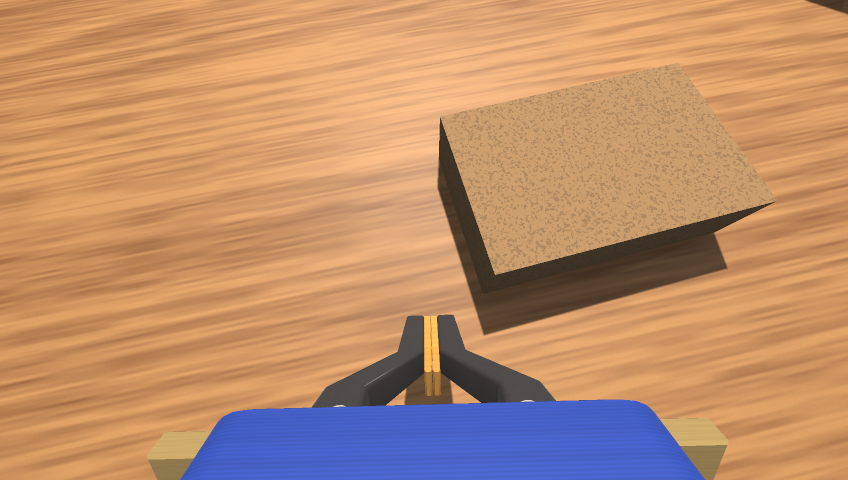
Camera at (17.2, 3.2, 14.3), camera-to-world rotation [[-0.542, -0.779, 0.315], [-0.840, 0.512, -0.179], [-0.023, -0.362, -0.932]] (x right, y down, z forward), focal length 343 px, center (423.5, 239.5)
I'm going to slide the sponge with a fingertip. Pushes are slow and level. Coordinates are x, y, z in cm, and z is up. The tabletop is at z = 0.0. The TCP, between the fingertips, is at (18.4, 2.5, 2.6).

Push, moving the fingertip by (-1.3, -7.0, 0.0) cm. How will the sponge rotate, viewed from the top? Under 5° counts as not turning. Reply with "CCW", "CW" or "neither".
neither

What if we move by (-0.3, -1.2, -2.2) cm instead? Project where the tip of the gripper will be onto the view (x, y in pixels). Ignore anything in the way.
(459, 323)

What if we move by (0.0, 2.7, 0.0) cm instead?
(360, 373)

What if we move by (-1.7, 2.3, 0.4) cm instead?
(397, 417)

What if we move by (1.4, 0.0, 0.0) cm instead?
(408, 292)

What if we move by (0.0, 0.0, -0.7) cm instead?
(430, 329)
